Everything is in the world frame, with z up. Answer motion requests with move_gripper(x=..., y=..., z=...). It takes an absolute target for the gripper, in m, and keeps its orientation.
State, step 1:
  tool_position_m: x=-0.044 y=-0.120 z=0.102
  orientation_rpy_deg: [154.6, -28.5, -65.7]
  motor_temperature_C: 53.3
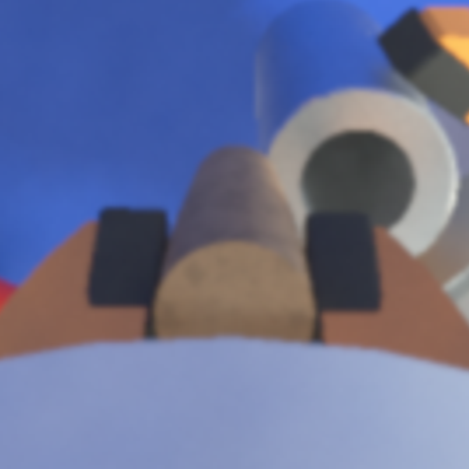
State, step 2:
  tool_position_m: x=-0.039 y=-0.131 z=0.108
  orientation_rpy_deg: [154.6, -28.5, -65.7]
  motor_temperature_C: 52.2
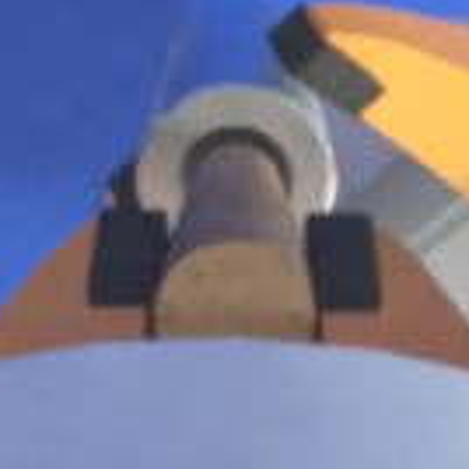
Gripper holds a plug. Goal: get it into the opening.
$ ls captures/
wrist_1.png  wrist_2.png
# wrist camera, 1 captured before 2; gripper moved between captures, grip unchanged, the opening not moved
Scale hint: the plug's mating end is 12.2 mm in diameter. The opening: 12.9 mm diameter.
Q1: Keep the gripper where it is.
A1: move_gripper(x=-0.039, y=-0.131, z=0.108)
